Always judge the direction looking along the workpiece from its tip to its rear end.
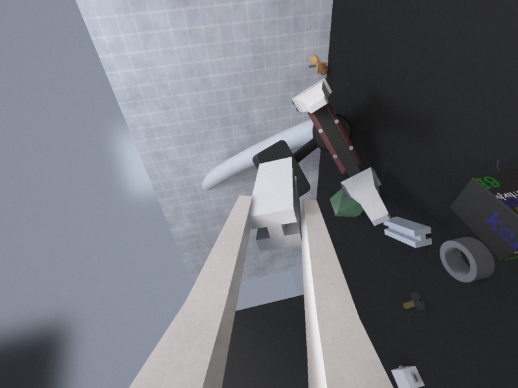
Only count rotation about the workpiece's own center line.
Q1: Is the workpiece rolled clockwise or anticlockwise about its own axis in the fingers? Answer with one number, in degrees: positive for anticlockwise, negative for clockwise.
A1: -17
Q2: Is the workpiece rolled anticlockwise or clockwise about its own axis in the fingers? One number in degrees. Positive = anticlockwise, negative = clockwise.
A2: -17
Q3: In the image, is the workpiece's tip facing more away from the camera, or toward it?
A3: Away
